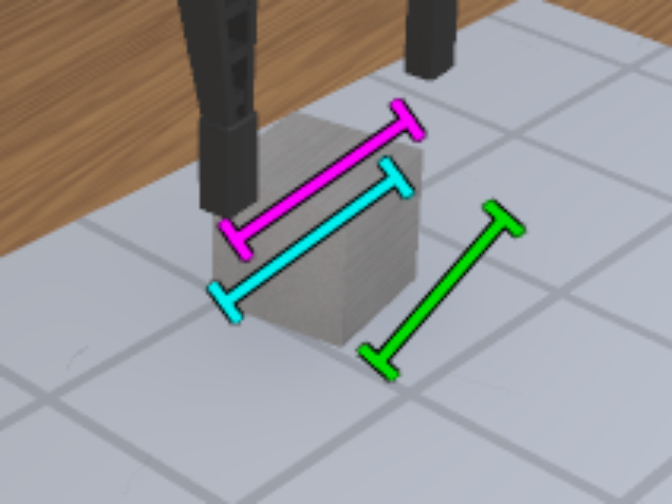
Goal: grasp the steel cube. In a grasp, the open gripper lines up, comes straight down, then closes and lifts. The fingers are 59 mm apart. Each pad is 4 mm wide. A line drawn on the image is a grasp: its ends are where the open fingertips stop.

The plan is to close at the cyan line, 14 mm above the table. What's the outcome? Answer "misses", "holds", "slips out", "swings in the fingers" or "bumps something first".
holds
